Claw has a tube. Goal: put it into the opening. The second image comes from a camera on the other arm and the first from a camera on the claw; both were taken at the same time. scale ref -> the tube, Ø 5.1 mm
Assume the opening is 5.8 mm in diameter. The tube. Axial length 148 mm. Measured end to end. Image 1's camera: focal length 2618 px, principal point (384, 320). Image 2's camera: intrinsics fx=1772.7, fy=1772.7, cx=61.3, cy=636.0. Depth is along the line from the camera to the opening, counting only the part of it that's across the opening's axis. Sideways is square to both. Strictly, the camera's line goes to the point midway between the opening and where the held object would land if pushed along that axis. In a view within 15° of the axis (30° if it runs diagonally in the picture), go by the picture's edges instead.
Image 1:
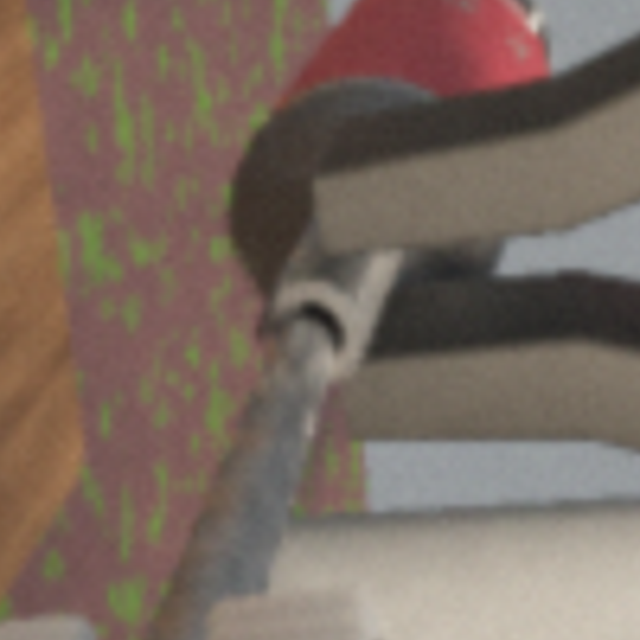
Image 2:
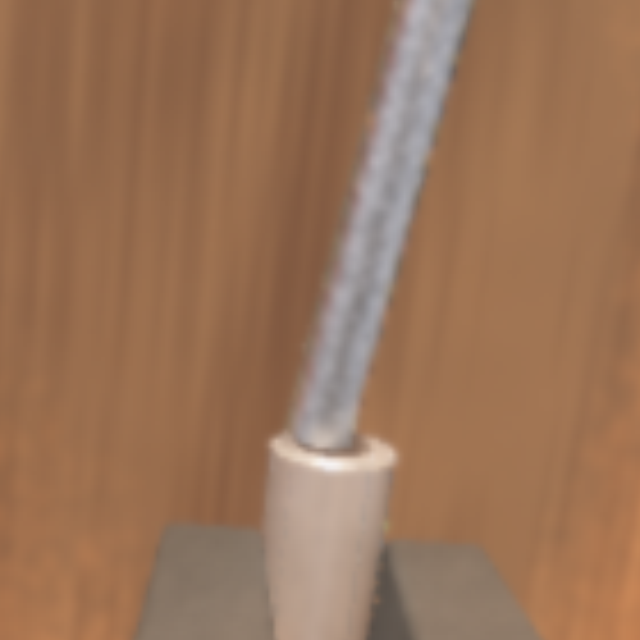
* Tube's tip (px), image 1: (303, 351)
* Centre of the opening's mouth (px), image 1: (310, 334)
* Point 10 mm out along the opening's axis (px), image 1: (292, 371)
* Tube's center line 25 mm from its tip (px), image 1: (283, 406)
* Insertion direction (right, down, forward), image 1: [0.11, -0.28, 0.95]
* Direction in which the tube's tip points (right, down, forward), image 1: [0.03, -0.15, 0.99]
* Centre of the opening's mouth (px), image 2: (333, 445)
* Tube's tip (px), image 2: (318, 434)
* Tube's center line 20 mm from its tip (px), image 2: (390, 167)
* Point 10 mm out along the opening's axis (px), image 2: (350, 311)
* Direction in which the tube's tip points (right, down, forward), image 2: [-0.18, 0.86, 0.48]
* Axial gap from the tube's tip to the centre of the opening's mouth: 0.6 mm
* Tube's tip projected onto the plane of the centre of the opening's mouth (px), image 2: (317, 441)
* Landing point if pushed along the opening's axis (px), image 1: (304, 349)
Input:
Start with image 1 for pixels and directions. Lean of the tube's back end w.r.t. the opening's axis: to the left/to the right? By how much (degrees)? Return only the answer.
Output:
1 degree right
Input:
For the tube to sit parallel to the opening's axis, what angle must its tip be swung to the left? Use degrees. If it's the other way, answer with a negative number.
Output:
-1
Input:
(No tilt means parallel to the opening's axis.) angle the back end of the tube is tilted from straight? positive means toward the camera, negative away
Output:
+9°
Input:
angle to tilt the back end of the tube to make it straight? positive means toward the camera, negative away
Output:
-9°
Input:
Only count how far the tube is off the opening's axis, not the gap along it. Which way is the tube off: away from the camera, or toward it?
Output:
away
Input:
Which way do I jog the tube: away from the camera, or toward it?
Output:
toward
